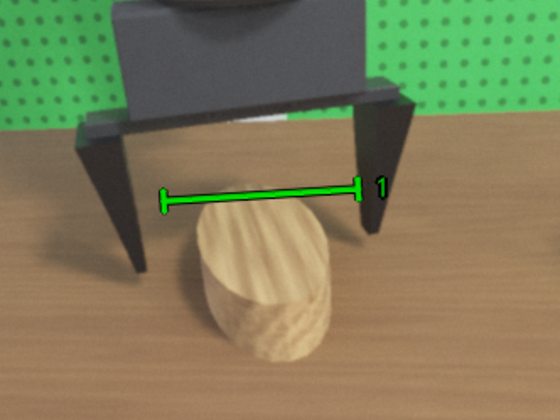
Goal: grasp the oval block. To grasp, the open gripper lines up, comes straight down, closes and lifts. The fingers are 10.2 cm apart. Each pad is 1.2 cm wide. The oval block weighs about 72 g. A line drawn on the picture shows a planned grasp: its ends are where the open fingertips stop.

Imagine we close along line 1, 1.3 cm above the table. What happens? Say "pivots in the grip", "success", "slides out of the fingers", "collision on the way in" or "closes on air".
closes on air
